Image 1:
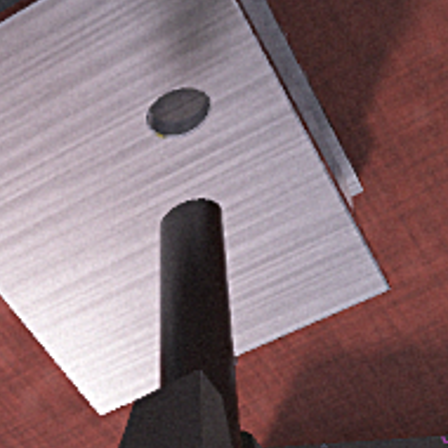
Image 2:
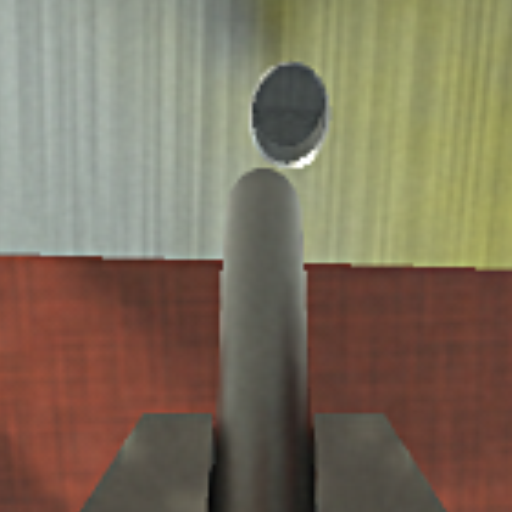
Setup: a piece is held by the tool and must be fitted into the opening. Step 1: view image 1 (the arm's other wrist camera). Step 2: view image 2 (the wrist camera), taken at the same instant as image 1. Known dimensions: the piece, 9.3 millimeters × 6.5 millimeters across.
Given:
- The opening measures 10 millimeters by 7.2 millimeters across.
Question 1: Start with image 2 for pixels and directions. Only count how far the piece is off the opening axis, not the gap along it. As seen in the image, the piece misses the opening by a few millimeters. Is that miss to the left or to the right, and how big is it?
To the left, 3 mm
